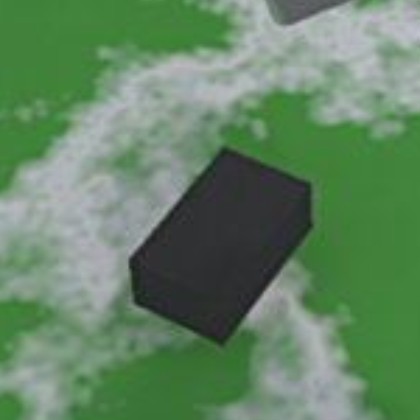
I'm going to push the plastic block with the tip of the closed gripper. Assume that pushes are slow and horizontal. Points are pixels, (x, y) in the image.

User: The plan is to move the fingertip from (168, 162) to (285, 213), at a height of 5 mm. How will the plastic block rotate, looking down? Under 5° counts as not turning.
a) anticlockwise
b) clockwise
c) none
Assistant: b
